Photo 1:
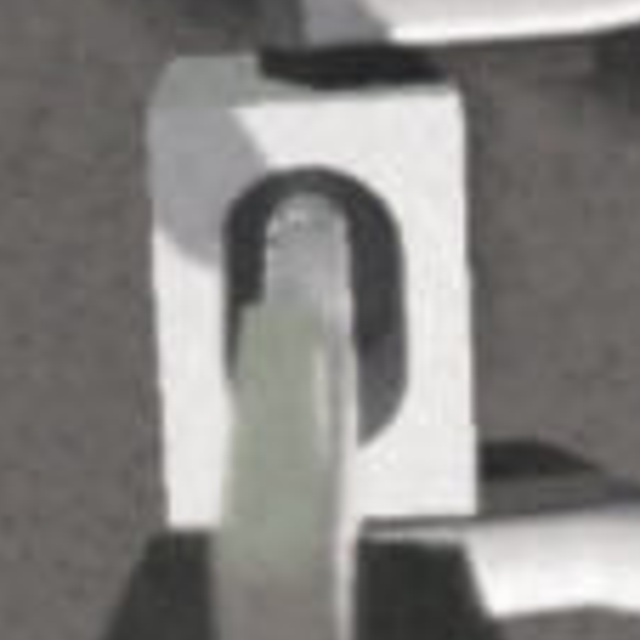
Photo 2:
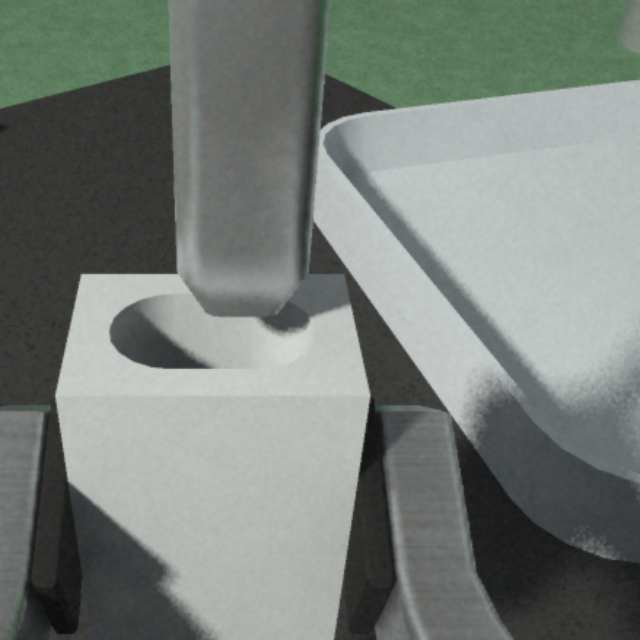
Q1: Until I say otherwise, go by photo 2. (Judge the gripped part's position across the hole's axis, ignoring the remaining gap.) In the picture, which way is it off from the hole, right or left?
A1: right
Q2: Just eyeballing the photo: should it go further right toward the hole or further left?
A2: It should go further left.
